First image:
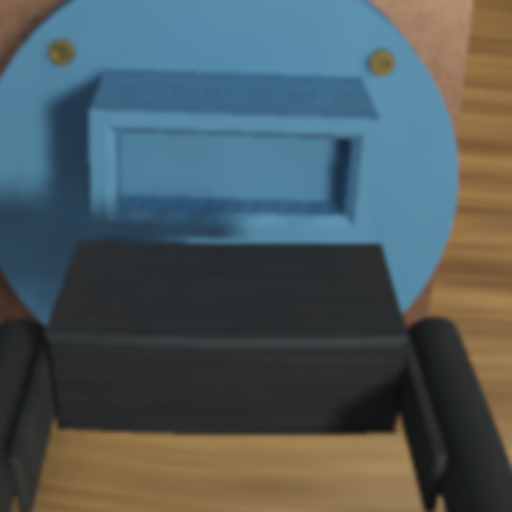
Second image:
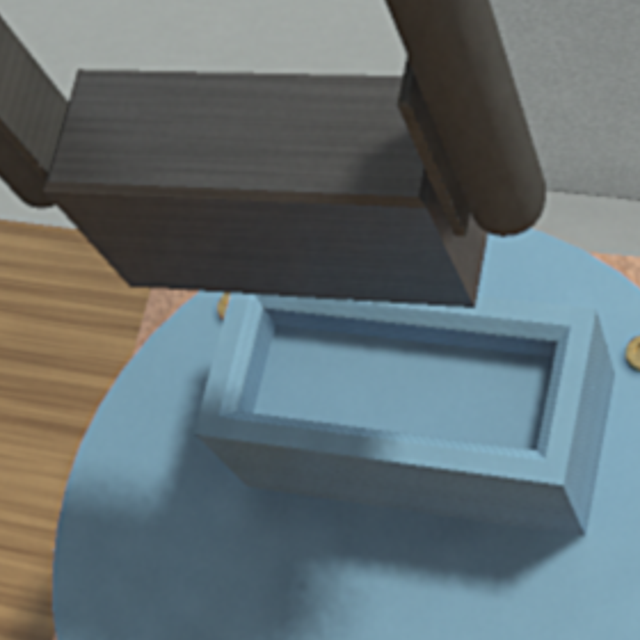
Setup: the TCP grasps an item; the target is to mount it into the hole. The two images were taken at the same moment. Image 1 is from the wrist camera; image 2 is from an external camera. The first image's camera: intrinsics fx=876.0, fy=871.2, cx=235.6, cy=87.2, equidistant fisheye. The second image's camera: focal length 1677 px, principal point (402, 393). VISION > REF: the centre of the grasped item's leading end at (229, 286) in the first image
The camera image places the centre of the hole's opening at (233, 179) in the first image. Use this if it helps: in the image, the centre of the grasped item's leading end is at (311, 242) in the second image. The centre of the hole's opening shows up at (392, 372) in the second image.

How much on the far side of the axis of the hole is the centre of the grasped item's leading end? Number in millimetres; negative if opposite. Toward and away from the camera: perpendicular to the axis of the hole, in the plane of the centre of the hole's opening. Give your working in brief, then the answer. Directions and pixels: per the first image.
The first image: leading end at (229, 286), hole at (233, 179)
The second image: leading end at (311, 242), hole at (392, 372)
Let g be the gap along the axis, d the offset away from the first image's camera, and s the offset to the right in the first image
s ≈ -0.9 mm
In the first image it looks 17.8 mm out along the axis: 0.43 g + 0.91 d + 0.01 s = 17.8
In the second image it looks 20.4 mm out along the axis: 0.43 g - 0.7 d - 0.57 s = 20.4
Solving: g = 44.1 mm, d = -1.3 mm
=> -1.3

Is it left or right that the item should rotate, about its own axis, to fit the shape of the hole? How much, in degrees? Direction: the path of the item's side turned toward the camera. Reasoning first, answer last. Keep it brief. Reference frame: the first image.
Across its leading end, its midline runs from (89, 283) to (371, 285)
Matched to the hole, that would run from (88, 278) to (371, 290)
So it's rolled about 2° left
=> 2° right

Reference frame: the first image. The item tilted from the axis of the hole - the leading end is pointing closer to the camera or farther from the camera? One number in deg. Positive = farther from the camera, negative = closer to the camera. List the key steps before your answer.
If it were straight, the item would be seen about 32° from end-on
It's seen about 31° from end-on
Its back end leans 32 - 31 = 1° closer to the camera, so its leading end points farther from the camera
=> 1
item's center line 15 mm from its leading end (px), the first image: (227, 337)
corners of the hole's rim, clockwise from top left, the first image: (115, 135), (353, 143), (345, 219), (116, 213)
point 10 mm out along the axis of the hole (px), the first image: (233, 200)
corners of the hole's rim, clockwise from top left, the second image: (259, 302), (556, 336), (534, 446), (232, 406)
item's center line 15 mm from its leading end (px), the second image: (277, 187)
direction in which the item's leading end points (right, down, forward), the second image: [0.24, 0.38, 0.89]
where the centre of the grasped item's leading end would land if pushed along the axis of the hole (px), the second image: (387, 364)
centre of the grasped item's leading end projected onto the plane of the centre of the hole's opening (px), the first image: (228, 174)
